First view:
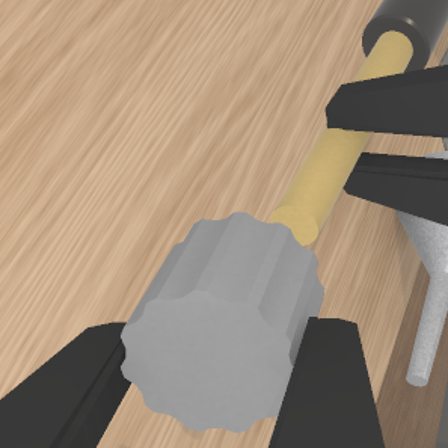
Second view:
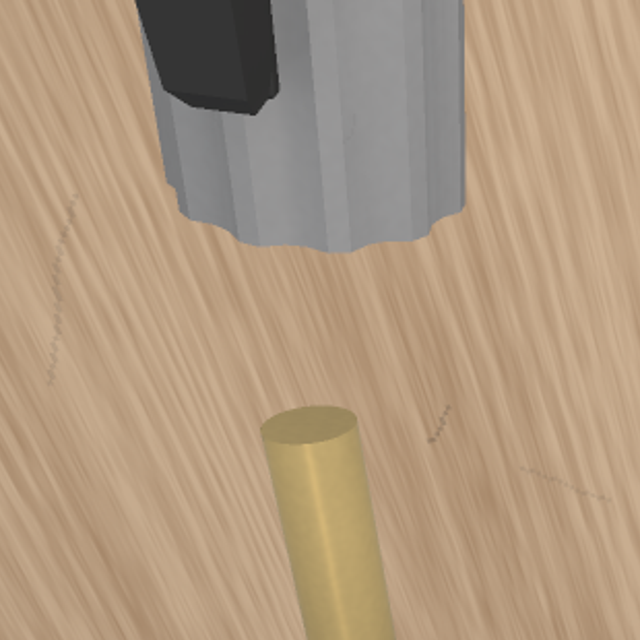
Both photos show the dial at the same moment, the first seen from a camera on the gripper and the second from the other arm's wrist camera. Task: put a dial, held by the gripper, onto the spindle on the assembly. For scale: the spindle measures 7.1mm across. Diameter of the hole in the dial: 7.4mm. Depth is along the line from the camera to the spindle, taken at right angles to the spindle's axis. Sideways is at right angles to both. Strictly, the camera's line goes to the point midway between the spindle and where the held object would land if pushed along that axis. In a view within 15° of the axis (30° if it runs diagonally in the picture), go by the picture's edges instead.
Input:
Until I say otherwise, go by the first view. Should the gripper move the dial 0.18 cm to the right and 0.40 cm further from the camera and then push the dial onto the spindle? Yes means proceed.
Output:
No. Swing the dial's tail end 3.7° to the left and 11.6° further from the camera, pivoting on its leading end. Then make that move, and push it straight on.
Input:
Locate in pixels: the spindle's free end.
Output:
[294, 226]
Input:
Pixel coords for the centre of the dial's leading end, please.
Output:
[247, 280]
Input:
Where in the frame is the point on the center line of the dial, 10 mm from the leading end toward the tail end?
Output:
[227, 324]
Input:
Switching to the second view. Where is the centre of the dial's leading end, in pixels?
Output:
[321, 184]
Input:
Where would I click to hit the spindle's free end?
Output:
[309, 424]
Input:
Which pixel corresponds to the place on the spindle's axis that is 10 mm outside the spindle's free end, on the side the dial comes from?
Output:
[283, 295]
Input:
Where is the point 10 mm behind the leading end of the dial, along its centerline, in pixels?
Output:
[308, 31]
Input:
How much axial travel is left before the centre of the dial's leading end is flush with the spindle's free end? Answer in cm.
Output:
1.79 cm
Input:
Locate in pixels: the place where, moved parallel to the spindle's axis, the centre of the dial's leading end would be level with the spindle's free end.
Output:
[363, 428]
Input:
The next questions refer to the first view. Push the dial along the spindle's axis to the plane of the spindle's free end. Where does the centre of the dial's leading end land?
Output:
[293, 201]
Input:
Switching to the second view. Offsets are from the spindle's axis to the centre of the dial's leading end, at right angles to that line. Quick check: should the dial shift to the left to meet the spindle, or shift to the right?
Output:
It should shift to the left.
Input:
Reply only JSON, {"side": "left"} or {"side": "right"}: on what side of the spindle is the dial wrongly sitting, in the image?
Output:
{"side": "right"}
